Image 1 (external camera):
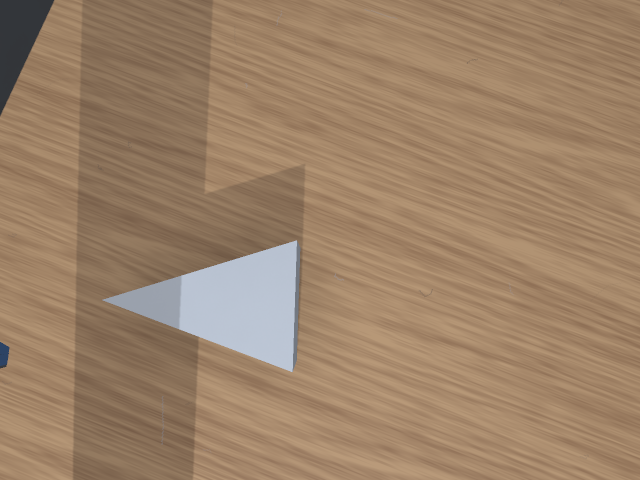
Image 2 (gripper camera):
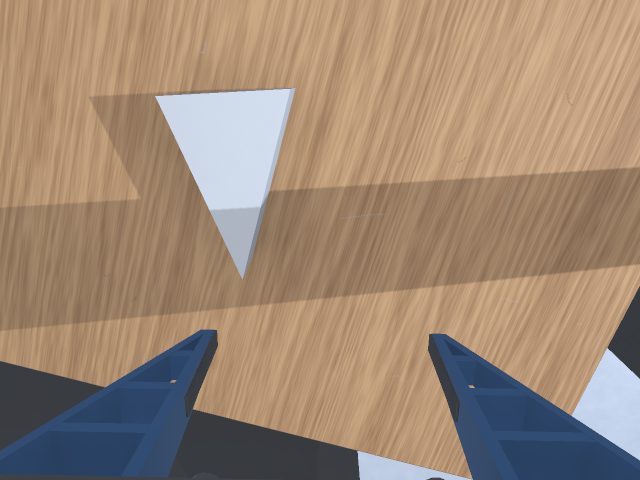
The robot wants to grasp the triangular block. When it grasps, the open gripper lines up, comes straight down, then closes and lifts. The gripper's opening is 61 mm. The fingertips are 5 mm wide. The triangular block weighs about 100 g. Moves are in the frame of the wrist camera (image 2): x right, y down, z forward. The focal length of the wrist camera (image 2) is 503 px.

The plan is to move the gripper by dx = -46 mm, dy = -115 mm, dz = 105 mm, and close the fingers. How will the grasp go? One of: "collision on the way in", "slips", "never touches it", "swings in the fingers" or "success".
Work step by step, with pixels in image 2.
Open fingertips: [168, 67] and [290, 69]
Their height above the table: 16 mm
Way in: clear.
Between the pads: nothing. They close 7 mm to the side of it.
Answer: never touches it

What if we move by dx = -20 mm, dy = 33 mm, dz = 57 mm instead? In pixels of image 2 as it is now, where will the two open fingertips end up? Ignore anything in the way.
[197, 392] and [349, 395]

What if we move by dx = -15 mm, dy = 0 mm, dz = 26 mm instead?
[187, 323] and [366, 326]

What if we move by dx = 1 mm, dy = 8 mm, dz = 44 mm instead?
[244, 336] and [406, 339]

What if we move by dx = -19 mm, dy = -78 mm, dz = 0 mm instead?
[152, 68] and [363, 71]
